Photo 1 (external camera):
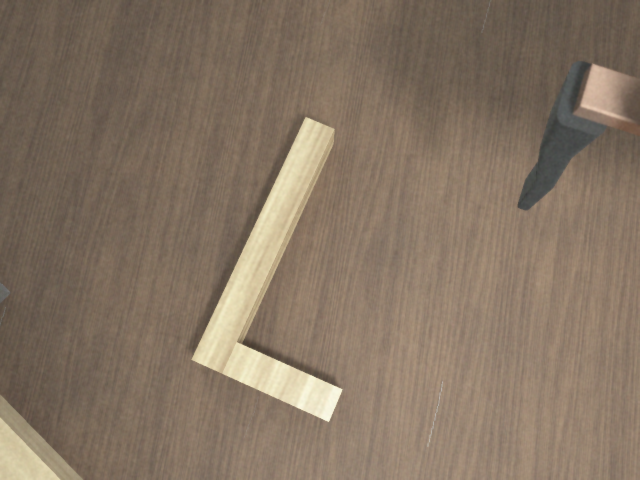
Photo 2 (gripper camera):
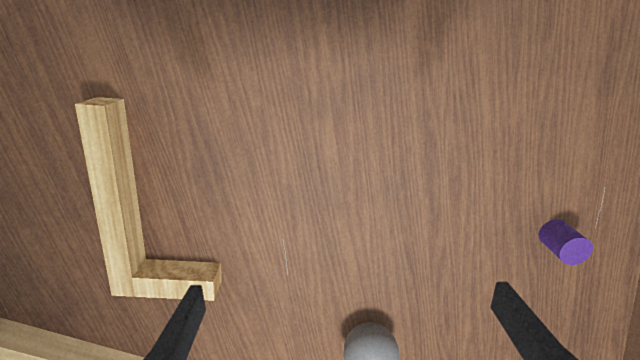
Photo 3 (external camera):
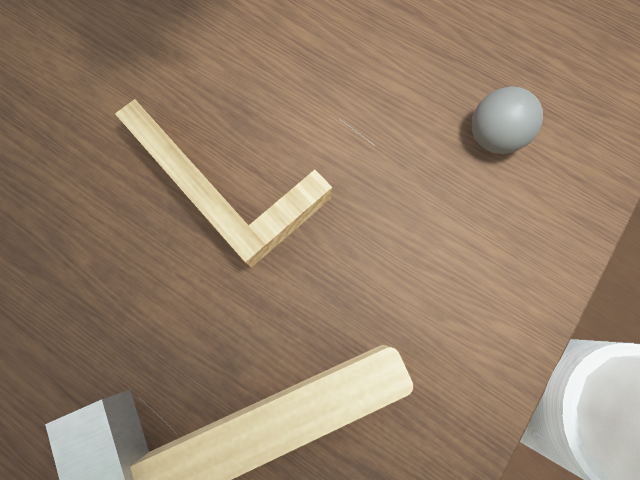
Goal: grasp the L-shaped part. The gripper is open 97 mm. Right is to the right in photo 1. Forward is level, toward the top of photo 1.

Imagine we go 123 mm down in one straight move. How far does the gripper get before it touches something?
All the way
